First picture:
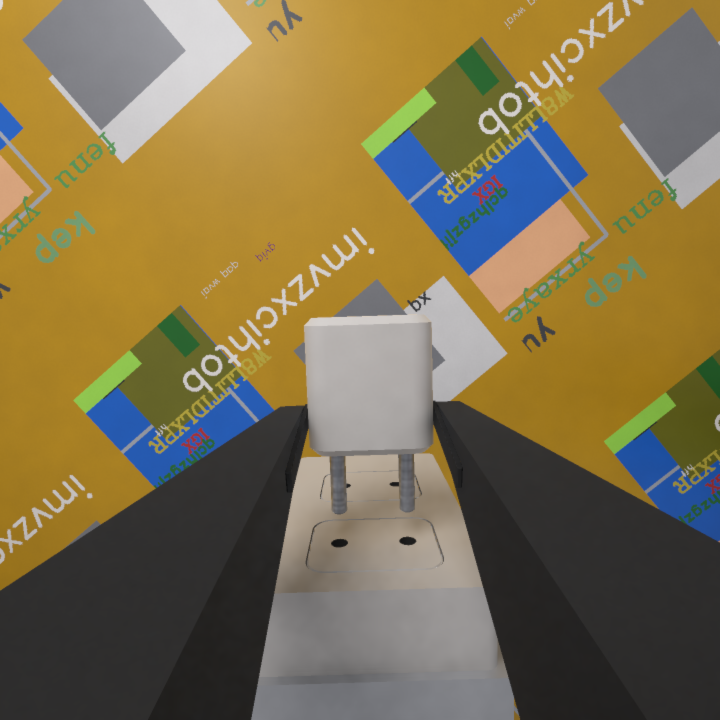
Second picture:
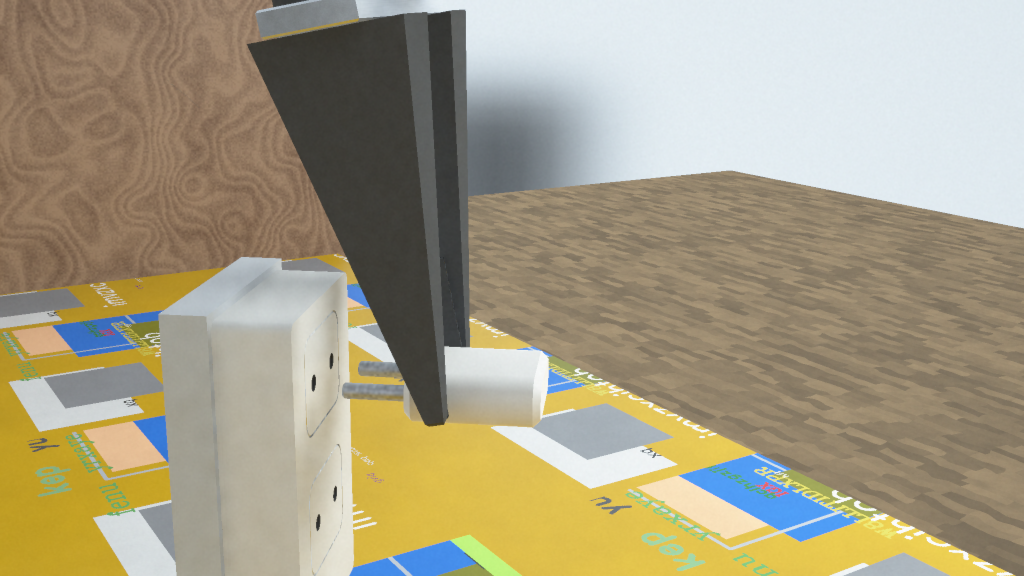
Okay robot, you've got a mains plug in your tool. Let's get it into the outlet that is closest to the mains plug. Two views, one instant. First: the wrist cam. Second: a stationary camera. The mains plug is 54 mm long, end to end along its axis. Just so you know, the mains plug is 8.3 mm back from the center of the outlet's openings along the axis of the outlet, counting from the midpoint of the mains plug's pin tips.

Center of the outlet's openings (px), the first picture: (373, 541)
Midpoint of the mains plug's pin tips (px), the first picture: (373, 510)
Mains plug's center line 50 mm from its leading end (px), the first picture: (367, 332)
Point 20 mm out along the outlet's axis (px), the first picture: (371, 472)
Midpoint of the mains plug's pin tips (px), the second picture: (351, 379)
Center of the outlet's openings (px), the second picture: (322, 371)
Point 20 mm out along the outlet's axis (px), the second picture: (392, 375)
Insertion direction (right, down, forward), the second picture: [-0.99, -0.04, 0.09]
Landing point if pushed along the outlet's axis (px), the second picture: (322, 377)
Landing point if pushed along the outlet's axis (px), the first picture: (374, 538)
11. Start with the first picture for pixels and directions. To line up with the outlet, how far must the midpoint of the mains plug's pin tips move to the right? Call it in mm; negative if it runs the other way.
0
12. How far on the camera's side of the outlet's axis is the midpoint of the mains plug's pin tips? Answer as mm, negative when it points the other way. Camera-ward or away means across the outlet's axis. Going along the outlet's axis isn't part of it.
-2
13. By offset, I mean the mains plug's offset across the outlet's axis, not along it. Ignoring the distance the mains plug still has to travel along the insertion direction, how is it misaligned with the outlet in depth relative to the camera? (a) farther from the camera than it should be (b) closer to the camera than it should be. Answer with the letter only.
a
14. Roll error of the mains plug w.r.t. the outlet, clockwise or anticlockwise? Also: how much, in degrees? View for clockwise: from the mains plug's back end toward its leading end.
Clockwise, 0.4°
